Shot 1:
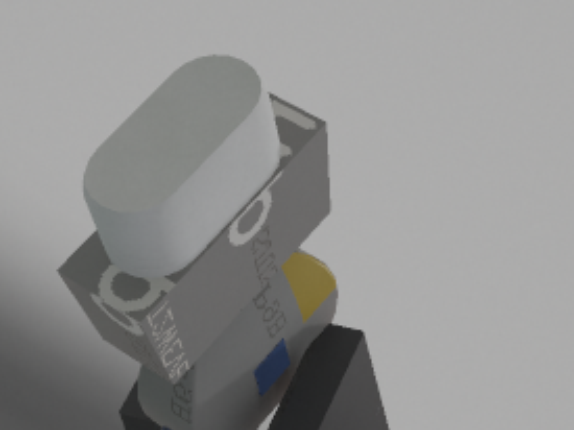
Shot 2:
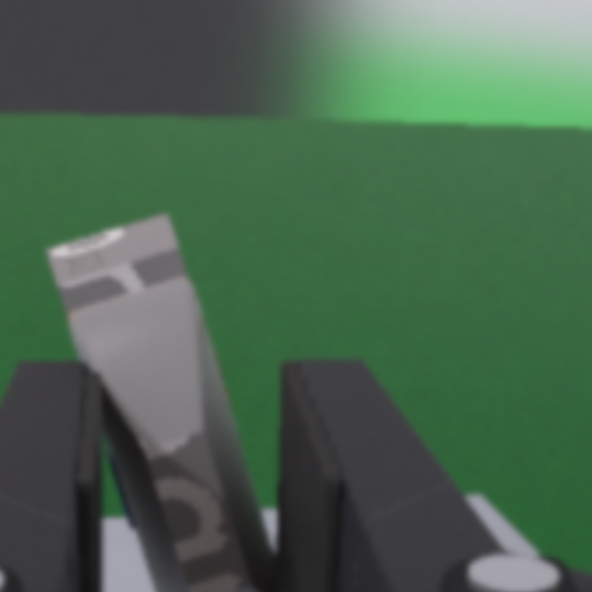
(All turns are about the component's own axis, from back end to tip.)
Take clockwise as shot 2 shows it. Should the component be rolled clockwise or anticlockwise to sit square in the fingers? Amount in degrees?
Clockwise, 17 degrees
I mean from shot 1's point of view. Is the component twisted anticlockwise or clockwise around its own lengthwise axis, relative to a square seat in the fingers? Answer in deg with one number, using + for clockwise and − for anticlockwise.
17
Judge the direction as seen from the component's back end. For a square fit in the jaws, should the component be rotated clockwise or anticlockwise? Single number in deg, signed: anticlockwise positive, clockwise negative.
-17
